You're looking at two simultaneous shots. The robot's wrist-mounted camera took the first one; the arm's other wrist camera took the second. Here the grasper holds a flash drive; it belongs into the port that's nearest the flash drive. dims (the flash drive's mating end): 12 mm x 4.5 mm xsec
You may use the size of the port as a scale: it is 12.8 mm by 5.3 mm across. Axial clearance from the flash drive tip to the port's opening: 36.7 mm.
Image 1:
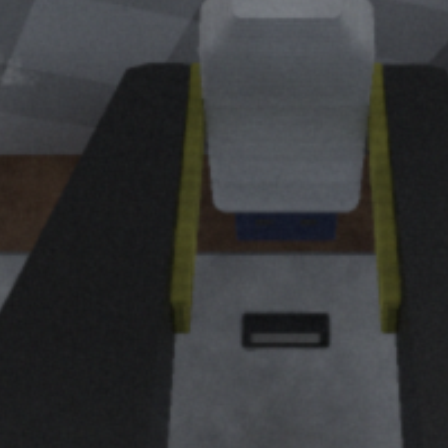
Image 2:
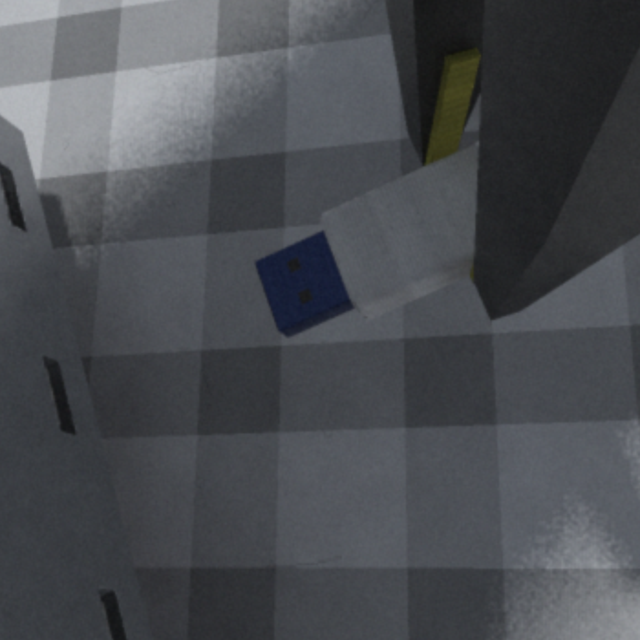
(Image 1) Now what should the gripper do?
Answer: It's lined up and straight, so push it straight in.

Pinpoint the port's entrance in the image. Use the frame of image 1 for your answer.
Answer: x=285, y=330

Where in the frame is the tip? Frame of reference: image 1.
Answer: x=286, y=224

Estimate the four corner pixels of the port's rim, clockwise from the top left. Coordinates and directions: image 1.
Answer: x=241, y=312, x=329, y=312, x=330, y=348, x=240, y=348

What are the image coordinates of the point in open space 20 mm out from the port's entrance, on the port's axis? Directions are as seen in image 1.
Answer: x=285, y=277

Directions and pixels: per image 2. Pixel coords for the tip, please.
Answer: x=270, y=300

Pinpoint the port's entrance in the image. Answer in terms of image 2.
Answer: x=59, y=395

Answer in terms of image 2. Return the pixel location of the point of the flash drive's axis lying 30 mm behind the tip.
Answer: x=453, y=217

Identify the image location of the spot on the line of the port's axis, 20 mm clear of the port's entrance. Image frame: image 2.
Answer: x=172, y=344

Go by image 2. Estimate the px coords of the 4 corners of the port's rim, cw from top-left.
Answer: x=41, y=354, x=58, y=361, x=76, y=436, x=59, y=430

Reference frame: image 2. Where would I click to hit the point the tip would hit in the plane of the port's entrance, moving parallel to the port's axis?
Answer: x=59, y=395

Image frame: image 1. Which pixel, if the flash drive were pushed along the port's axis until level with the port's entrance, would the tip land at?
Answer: x=285, y=330
